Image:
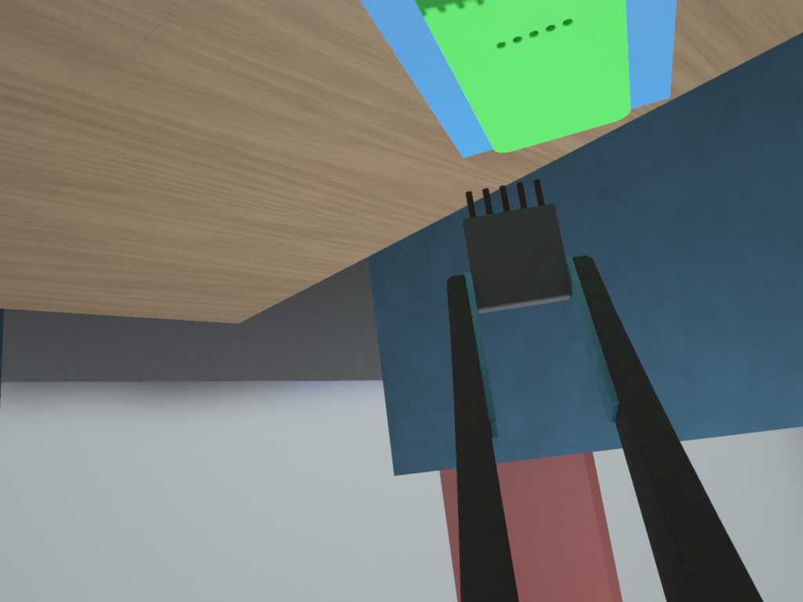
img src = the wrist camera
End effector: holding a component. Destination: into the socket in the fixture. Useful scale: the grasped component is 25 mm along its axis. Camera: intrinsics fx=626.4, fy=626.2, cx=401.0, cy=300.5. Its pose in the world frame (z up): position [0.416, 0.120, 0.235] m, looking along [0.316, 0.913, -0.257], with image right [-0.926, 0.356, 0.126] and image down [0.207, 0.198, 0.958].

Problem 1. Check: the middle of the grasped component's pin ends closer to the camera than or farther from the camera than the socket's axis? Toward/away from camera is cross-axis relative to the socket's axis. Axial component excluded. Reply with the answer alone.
Farther
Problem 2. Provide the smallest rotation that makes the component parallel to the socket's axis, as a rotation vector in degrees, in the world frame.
[2, 0, 0]
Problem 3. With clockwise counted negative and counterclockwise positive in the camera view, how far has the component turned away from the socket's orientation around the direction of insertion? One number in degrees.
-14°
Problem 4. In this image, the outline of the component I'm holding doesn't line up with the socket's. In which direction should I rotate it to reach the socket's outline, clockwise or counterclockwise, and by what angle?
Counterclockwise, 14°.
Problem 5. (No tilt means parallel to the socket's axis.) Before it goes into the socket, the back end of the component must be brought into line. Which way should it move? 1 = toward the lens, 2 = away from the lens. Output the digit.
1
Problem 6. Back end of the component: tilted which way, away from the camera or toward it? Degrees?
Away from the camera, 2°
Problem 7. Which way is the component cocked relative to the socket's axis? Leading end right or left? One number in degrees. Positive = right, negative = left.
0
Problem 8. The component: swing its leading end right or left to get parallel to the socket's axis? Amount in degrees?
0°
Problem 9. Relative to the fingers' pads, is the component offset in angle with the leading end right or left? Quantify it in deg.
0°
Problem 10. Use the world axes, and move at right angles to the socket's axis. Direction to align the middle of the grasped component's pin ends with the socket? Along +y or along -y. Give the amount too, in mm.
-y, 1.6 mm
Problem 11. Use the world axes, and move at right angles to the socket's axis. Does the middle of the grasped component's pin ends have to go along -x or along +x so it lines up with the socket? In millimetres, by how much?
-x, 12.4 mm
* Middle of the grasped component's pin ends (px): (502, 186)
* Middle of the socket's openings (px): (533, 34)
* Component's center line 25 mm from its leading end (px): (523, 304)
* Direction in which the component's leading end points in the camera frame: [-0.13, -0.97, 0.22]
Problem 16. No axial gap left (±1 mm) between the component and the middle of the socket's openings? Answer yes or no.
No
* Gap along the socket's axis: 30.8 mm
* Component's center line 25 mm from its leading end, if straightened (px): (523, 303)
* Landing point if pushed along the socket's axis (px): (478, 58)
